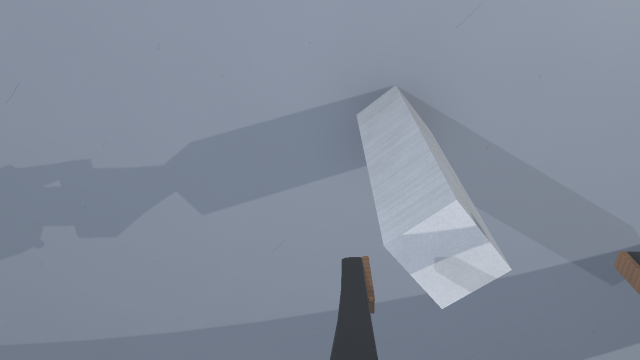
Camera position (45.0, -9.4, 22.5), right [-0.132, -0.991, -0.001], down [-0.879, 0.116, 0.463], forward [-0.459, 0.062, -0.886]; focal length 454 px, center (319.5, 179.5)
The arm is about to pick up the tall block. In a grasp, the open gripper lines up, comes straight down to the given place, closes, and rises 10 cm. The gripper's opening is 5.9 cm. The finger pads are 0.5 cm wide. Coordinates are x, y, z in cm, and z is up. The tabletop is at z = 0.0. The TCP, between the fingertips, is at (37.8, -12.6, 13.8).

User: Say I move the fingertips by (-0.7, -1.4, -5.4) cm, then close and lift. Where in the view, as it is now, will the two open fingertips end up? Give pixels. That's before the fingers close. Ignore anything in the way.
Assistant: (395, 178) and (564, 174)

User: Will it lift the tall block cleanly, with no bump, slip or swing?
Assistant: No
